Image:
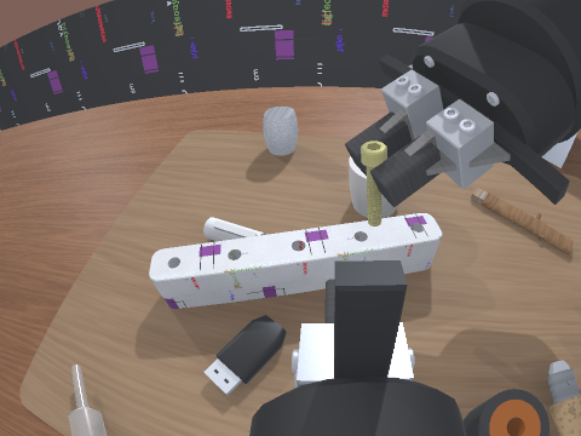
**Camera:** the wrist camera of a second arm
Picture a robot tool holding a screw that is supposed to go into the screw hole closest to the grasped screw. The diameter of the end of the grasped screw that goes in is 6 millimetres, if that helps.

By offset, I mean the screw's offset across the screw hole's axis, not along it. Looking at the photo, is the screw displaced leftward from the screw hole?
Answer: No
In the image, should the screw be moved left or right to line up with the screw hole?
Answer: Left
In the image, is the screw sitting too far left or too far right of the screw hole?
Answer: Right
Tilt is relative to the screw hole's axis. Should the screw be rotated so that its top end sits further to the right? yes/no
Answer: yes
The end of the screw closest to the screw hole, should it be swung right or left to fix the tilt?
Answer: It should be swung left.
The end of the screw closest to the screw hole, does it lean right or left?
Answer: It leans right.
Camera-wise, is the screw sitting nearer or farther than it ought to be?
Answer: nearer
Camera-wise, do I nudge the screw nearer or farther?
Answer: farther
